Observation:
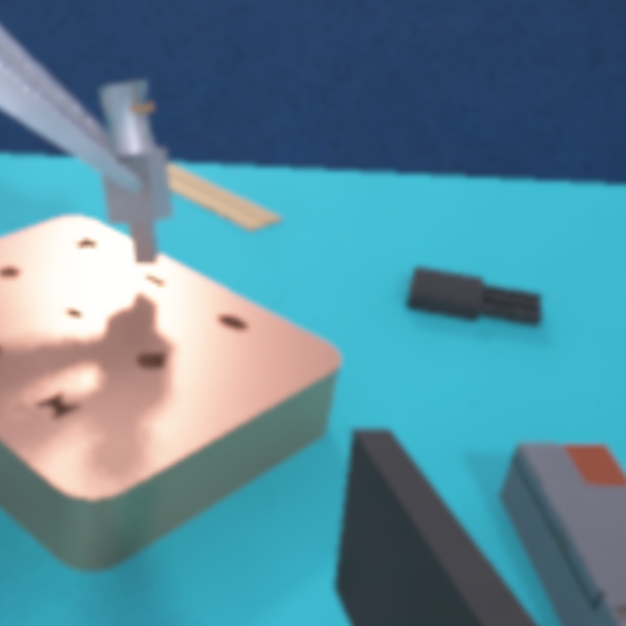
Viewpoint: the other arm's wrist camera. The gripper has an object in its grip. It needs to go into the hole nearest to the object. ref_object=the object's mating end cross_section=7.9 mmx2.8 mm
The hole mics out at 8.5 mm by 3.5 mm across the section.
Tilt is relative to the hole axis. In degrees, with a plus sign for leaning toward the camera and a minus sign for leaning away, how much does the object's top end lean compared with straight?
-17°
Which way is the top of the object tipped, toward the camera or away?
away
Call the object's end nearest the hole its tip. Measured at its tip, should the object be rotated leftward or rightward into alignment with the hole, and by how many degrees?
Leftward, 11°
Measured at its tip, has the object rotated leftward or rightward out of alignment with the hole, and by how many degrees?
Rightward, 11°
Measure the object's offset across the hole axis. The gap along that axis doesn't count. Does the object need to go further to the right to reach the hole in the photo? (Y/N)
Y
